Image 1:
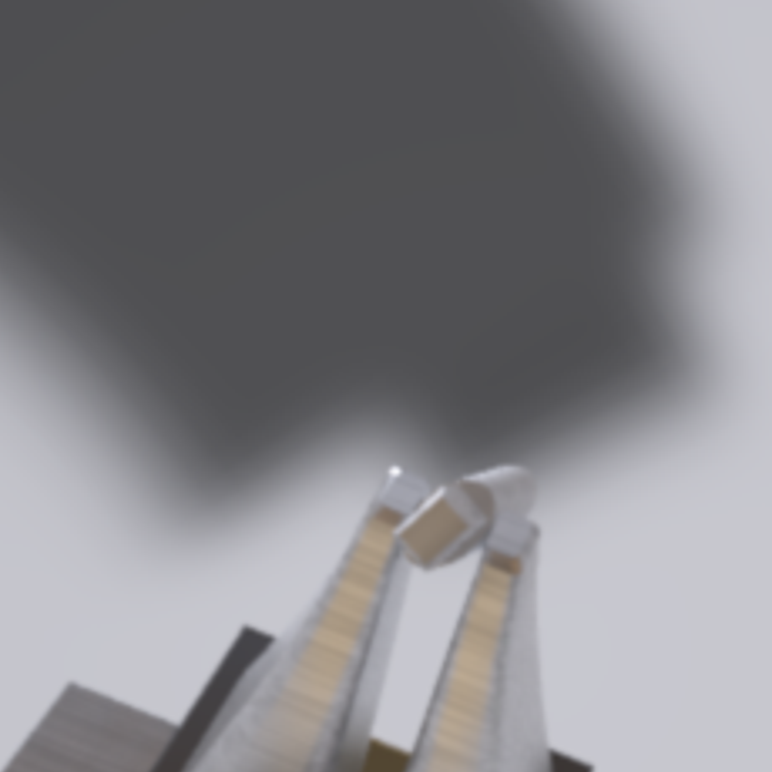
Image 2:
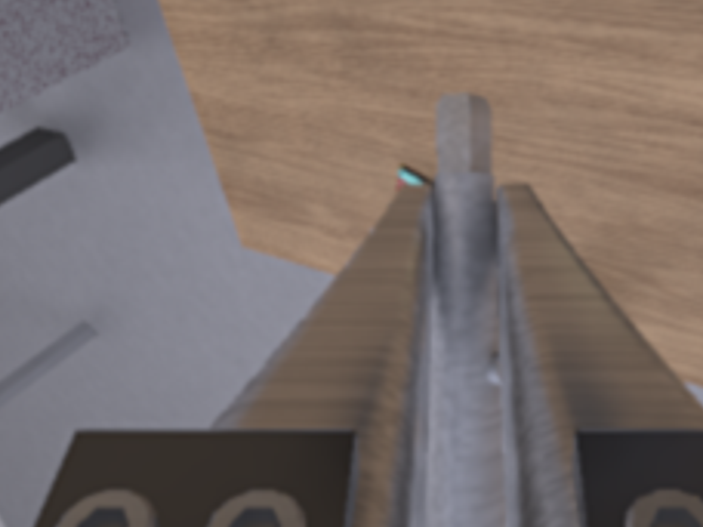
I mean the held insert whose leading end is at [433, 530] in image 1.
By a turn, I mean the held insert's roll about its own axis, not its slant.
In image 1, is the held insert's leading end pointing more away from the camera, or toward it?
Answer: Toward
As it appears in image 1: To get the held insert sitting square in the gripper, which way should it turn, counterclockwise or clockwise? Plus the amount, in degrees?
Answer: Counterclockwise, 27°
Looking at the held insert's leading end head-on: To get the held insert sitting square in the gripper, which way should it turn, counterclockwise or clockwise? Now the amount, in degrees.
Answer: Counterclockwise, 27°
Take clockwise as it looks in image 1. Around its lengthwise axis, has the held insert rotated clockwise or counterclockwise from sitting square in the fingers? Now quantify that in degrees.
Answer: Clockwise, 27°
